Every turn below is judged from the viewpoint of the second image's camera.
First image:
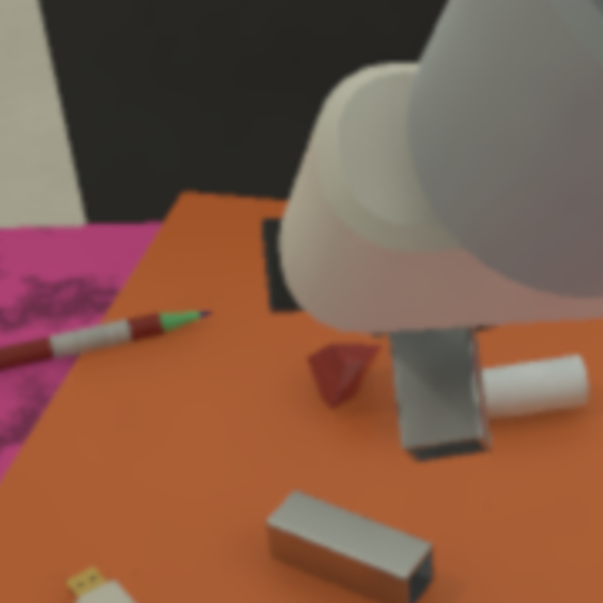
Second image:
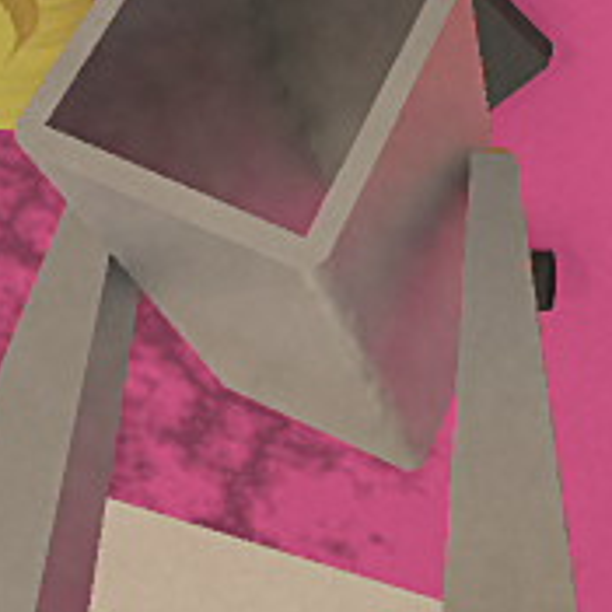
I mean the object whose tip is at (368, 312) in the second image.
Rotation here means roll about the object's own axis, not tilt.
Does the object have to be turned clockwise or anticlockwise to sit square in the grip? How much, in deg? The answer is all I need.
21.7° anticlockwise
